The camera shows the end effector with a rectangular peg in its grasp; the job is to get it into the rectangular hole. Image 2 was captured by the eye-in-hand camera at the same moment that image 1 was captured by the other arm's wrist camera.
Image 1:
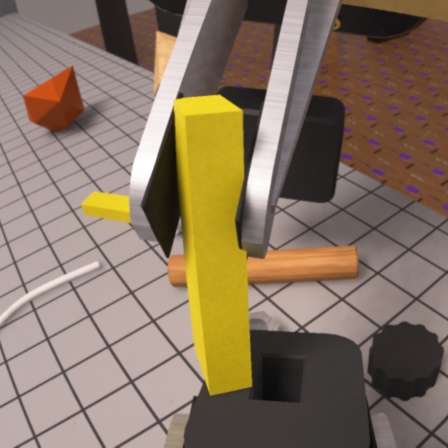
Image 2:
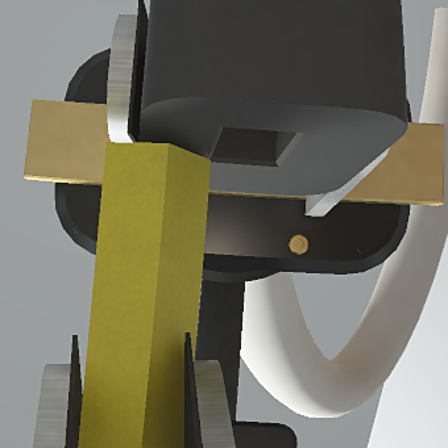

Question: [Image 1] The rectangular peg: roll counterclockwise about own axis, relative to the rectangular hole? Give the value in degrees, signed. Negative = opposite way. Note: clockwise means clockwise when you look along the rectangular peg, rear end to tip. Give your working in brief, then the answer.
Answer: Across its tip, its midline runs from (202, 370) to (241, 362)
Matched to the rectangular hole, that would run from (202, 365) to (242, 368)
So it's rolled about 25° counterclockwise
Final answer: +25
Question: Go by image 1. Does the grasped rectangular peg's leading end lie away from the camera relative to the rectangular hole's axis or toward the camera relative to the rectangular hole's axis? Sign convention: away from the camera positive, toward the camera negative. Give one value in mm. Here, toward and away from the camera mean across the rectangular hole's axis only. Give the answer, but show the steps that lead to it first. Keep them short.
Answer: Image 1: tip at (221, 366), rectangular hole at (279, 376)
Image 2: tip at (161, 151), rectangular hole at (252, 148)
Let g be the gap along the axis, d the offset away from image 1's camera, and s the offset to the right in image 1
s ≈ -11.9 mm
In image 1 it looks 1.6 mm out along the axis: 0.82 g + 0.58 d + 0.04 s = 1.6
In image 2 it looks 0.9 mm out along the axis: 0.96 g - 0.27 d = 0.9
Solving: g = 1.4 mm, d = 1.6 mm
Final answer: +1.6
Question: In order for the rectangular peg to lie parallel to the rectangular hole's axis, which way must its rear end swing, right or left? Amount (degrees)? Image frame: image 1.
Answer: right, 1 degree
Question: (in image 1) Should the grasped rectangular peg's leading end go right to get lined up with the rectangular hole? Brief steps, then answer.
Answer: Tip at (221, 366), rectangular hole at (279, 376)
Gap along the axis ≈ 1.3 mm
Pushed straight in, it lands at (222, 372)
Its miss has a component of 57.4 px left
Scale that way ≈ 4.84 px/mm
Offset = 57.4 / 4.84 = 11.9 mm
Final answer: yes
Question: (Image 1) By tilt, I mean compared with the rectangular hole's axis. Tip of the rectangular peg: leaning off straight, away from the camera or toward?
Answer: Away
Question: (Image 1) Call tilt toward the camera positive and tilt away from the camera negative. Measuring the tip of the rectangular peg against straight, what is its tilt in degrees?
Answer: -8°
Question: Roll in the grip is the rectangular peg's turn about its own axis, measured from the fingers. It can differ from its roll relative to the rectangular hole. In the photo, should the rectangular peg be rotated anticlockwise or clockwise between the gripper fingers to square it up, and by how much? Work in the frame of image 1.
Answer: It should be rotated 26° clockwise between the fingers.
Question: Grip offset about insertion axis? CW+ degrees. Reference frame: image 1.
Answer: -26°
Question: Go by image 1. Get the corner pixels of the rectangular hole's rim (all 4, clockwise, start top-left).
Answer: (262, 354), (304, 356), (299, 400), (251, 397)
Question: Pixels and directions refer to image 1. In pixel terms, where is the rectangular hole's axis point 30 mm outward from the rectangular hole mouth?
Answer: (281, 239)
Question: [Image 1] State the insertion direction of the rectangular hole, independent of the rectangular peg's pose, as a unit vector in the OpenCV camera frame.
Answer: [-0.01, 0.97, 0.26]
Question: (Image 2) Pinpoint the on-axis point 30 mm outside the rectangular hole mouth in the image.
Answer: (238, 377)
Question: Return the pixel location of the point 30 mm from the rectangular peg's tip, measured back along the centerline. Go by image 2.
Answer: (141, 378)
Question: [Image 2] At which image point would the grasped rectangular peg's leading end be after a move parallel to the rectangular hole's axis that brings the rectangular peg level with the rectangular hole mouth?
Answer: (162, 141)
